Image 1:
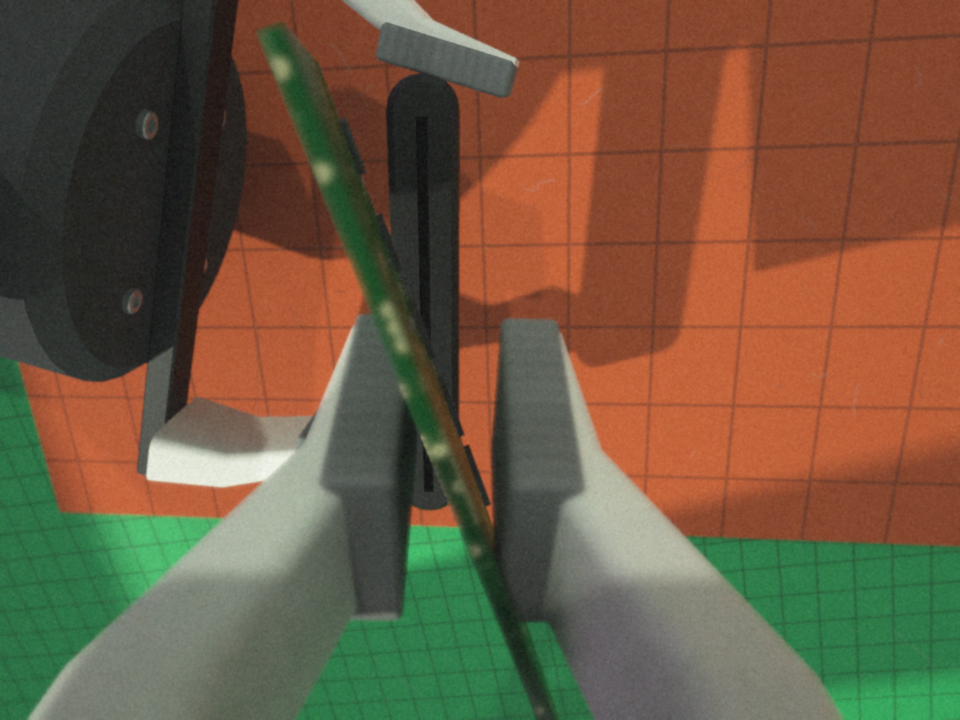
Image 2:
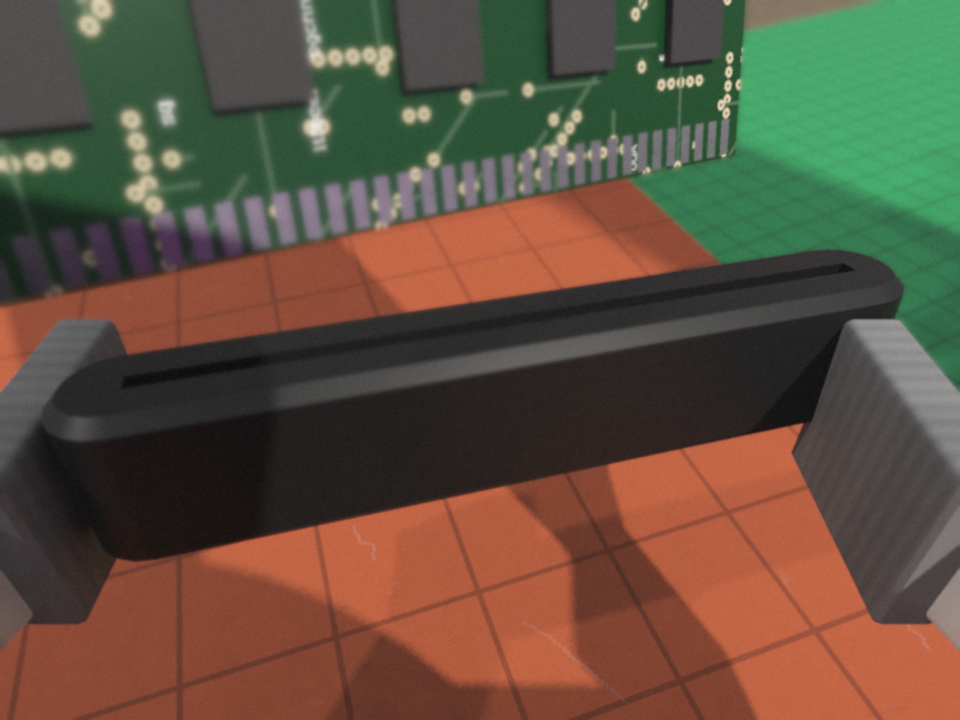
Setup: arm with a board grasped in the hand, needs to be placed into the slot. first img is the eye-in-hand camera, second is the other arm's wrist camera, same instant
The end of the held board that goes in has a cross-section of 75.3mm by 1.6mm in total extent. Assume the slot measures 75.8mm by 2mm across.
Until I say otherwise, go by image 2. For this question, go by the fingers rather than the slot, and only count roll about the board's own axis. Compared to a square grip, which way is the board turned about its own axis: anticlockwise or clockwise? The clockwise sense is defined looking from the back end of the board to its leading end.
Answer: anticlockwise
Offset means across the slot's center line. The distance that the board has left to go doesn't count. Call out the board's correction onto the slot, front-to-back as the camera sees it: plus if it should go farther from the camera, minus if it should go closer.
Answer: +5.4 mm
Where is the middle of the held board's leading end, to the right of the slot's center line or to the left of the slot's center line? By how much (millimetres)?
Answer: left, 8.6 mm
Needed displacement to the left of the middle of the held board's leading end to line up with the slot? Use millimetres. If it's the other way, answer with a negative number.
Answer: -8.6
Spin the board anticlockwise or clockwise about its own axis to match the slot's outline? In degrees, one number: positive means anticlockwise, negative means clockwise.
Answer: -18
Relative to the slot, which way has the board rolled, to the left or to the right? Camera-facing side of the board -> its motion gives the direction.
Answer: right
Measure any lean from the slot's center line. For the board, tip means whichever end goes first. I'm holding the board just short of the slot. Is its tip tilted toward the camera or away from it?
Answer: Toward the camera.
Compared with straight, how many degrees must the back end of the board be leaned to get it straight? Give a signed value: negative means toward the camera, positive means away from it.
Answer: -9°
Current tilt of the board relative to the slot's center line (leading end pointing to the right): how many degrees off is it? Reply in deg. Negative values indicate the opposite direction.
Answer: +3
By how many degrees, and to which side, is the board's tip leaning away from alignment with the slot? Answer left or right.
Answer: 3 degrees, right
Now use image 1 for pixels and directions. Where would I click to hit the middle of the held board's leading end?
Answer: (402, 295)
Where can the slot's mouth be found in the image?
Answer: (425, 324)
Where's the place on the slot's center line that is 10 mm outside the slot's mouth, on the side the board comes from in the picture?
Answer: (422, 342)
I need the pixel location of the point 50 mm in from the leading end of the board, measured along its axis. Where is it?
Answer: (440, 426)
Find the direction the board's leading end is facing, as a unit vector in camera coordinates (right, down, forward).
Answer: [-0.18, -0.37, 0.91]
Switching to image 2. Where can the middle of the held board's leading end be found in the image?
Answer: (429, 217)
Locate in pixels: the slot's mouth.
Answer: (527, 318)
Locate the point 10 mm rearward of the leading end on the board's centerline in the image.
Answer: (416, 88)
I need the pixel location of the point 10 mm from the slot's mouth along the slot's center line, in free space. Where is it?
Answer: (528, 223)
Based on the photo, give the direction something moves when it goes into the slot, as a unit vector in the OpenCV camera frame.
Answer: [0.03, 0.84, 0.55]
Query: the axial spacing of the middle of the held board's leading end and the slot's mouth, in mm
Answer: 13.0 mm
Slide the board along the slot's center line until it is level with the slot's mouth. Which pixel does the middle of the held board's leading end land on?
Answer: (439, 349)
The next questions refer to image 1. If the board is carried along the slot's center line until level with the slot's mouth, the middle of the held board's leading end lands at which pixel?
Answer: (408, 275)
